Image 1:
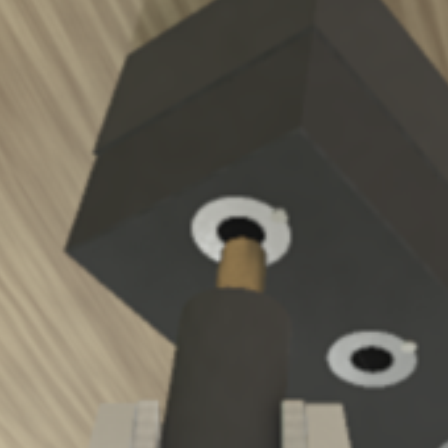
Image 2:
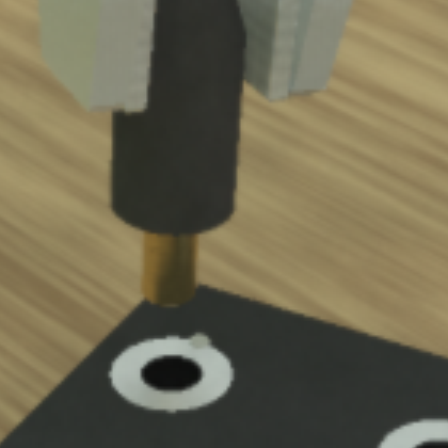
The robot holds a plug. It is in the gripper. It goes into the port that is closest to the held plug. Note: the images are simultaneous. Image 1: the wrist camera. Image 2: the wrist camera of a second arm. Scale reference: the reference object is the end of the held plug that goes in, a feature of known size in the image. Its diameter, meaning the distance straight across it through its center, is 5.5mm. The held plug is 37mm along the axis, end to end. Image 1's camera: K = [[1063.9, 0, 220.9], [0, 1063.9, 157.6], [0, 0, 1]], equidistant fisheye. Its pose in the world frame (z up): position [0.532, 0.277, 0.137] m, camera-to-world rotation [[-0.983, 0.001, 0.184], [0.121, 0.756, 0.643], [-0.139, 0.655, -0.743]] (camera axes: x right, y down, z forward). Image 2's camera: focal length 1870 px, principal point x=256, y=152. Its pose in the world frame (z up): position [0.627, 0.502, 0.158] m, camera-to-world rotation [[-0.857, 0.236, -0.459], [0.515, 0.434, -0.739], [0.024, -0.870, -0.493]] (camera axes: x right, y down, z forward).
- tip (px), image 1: x=244, y=250
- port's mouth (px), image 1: x=241, y=233
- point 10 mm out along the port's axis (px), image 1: x=230, y=293
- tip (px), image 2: x=168, y=296
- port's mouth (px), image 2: x=171, y=373
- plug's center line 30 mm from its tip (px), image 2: x=181, y=27
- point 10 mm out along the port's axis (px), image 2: x=171, y=290
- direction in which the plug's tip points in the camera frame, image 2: [-0.06, 0.87, 0.49]
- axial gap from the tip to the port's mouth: 6.5 mm
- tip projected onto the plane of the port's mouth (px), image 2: x=168, y=349
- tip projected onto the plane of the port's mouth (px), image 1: x=251, y=211
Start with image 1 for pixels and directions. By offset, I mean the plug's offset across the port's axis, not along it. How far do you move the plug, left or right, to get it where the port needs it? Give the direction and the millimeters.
0.7 mm left
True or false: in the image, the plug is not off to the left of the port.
True
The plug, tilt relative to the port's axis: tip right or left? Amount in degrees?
left, 2.2°
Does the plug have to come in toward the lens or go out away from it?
out
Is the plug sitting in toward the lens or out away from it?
in
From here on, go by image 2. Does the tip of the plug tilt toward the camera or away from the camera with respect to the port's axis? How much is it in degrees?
toward, 0.2°
